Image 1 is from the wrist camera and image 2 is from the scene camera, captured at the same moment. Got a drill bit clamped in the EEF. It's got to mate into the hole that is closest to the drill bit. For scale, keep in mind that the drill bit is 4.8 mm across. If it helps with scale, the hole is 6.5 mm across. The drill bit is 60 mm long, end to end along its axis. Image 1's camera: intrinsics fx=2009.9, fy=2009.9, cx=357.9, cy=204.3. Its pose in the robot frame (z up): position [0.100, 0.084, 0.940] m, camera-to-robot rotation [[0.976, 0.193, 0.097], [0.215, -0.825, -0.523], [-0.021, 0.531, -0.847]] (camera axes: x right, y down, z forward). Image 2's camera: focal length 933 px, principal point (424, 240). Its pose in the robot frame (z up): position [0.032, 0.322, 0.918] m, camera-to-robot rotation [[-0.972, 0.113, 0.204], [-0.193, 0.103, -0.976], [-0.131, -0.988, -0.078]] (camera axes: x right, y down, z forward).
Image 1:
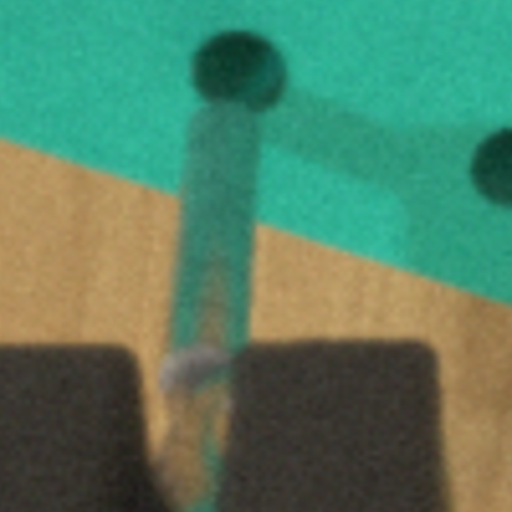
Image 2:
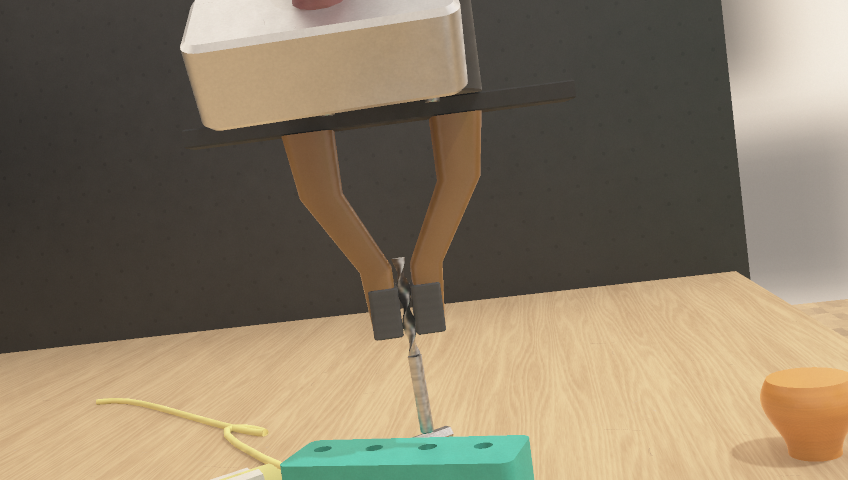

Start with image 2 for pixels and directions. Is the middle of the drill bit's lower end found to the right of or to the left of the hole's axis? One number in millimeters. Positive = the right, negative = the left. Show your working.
Leading end at (427, 432), hole at (427, 446)
Gap along the axis ≈ 4.7 mm
Pushed straight in, it lands at (429, 445)
Its miss has a component of 2.0 px to the right
Scale that way ≈ 2.94 px/mm
Offset = 2.0 / 2.94 = 0.7 mm
Answer: 0.7
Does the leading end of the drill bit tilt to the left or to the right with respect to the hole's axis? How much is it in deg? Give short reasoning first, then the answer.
Leading end at (427, 432)
50 mm back along its center line: (403, 288)
If it were straight, that would be at (408, 287)
The difference has a component of 5.0 px to the left
At about 2.97 px/mm, that's 5.0 / 2.97 = 1.7 mm
Its back end leans asin(1.7 / 50) = 2° that way, so its leading end points to the right
Answer: 2 degrees right
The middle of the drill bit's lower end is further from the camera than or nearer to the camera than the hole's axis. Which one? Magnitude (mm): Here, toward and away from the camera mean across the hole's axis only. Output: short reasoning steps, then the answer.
Image 2: leading end at (427, 432), hole at (427, 446)
Image 1: leading end at (224, 128), hole at (239, 73)
Let g be the gap along the axis, d the offset away from image 2's camera, and s the offset to the right in image 2
s ≈ 0.7 mm
In image 2 it looks 4.9 mm out along the axis: 0.96 g + 0.29 d = 4.9
In image 1 it looks 3.6 mm out along the axis: 0.48 g + 0.86 d + 0.15 s = 3.6
Solving: g = 4.7 mm, d = 1.5 mm
Answer: 1.5 mm further
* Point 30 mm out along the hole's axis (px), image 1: (199, 343)
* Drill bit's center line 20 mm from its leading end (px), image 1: (209, 308)
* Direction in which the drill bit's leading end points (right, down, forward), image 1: [-0.01, -0.53, 0.85]
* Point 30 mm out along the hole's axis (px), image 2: (415, 360)
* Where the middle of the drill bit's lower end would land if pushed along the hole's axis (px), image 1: (230, 93)
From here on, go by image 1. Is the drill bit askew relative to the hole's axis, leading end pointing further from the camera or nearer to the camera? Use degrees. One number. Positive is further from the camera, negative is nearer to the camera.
0
